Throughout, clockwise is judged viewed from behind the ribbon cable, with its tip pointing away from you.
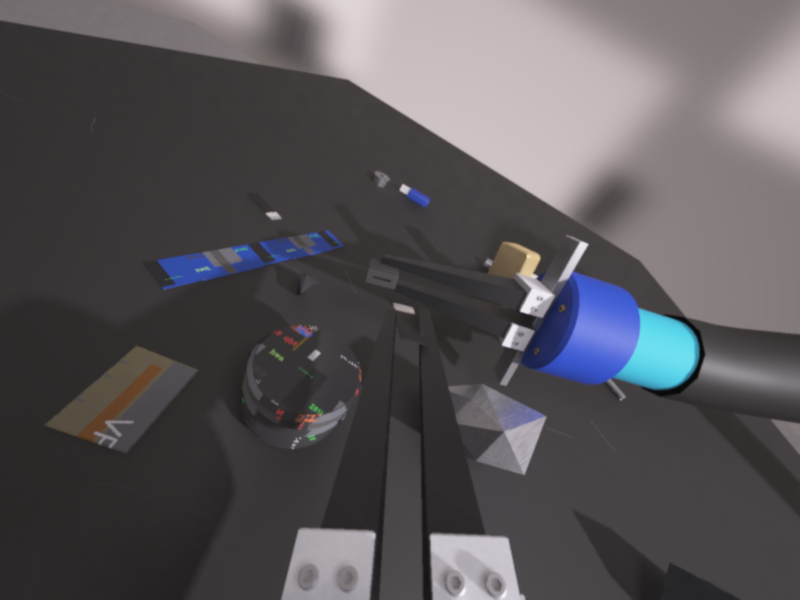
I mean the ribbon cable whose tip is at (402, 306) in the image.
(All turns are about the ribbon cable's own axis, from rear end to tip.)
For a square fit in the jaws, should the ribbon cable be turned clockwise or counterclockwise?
counterclockwise

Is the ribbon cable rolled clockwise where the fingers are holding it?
yes

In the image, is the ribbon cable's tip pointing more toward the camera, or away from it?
away
